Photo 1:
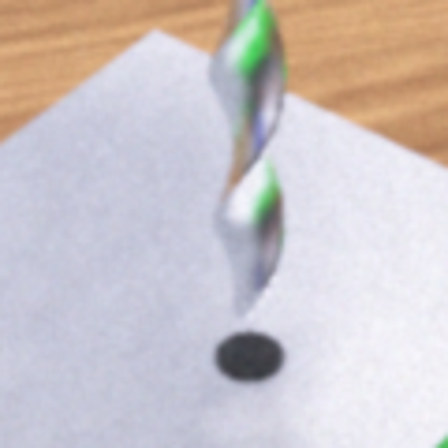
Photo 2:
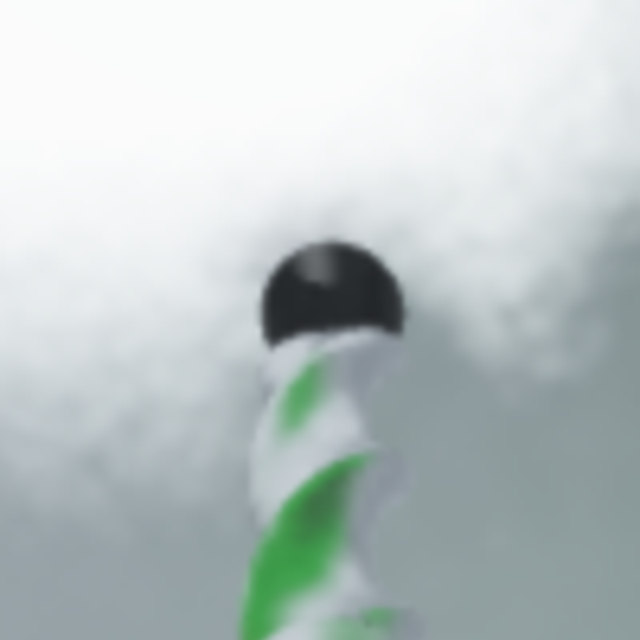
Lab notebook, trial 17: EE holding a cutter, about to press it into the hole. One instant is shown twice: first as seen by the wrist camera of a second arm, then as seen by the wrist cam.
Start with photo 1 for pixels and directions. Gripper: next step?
It's lined up and straight, so push it straight in.
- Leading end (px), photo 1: (249, 294)
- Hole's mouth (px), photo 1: (249, 356)
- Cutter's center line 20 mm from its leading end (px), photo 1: (247, 148)
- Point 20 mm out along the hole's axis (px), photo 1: (248, 220)
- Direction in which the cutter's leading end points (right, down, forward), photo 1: [-0.01, 0.75, 0.66]
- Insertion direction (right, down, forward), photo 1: [-0.01, 0.75, 0.67]
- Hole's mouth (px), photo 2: (332, 312)
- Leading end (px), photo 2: (332, 363)
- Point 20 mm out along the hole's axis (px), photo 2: (333, 426)
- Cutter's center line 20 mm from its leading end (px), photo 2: (332, 491)
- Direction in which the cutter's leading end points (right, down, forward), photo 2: [0.00, -0.06, 1.00]
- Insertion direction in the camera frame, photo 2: [0.00, -0.06, 1.00]
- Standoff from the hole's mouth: 9.5 mm
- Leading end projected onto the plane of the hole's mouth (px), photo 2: (332, 312)
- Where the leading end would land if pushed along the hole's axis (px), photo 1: (249, 356)
